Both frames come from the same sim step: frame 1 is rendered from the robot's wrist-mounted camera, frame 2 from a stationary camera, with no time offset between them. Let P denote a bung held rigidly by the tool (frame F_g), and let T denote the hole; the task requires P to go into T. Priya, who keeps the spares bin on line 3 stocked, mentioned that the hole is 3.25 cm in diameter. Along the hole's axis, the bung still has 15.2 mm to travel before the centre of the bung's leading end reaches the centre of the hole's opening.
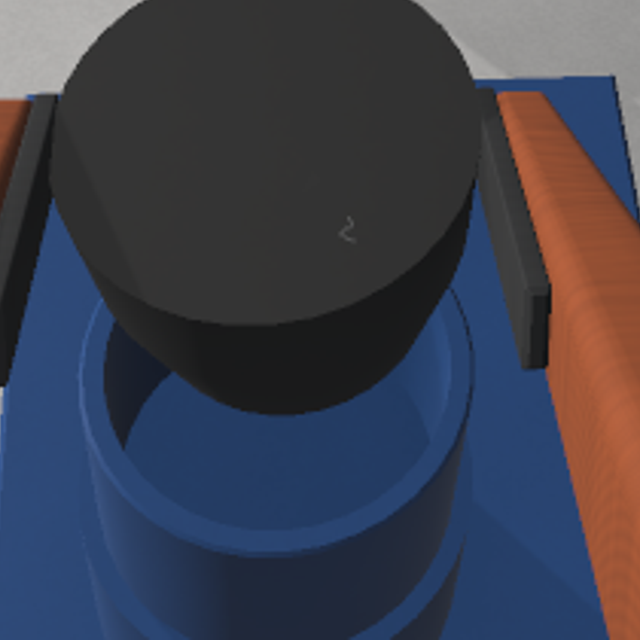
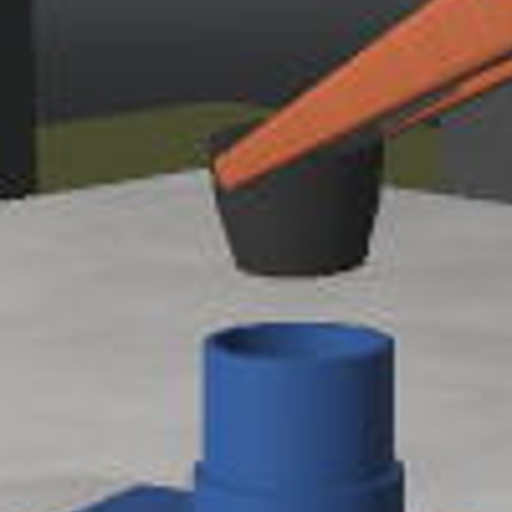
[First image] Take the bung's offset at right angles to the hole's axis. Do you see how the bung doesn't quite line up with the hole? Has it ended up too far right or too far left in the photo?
It's ended up too far right.

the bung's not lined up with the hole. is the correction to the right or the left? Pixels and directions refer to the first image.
to the left
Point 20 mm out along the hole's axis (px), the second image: (297, 237)
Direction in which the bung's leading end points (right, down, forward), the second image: [0.03, 0.95, 0.32]
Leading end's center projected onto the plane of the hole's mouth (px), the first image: (289, 362)
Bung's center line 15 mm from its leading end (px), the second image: (297, 184)
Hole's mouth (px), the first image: (279, 361)
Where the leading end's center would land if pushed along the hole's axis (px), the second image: (301, 339)
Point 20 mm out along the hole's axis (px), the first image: (280, 251)
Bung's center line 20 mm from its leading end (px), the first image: (271, 157)

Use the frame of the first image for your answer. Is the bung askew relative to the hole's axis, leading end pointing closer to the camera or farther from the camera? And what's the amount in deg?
Farther, 1°

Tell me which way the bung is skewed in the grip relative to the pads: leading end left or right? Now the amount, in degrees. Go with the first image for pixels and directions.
Right, 5°

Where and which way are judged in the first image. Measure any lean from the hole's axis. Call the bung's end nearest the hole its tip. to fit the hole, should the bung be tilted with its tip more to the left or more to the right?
left
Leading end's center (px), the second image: (300, 261)

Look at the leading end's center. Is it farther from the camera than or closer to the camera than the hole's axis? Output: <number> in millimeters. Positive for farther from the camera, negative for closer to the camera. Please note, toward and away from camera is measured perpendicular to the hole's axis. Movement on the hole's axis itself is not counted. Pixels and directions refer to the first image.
-0.2
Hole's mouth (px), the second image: (298, 340)
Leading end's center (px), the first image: (291, 281)

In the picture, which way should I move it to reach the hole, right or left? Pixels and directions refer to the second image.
left

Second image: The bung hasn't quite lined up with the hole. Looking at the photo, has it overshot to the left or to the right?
It has overshot to the right.
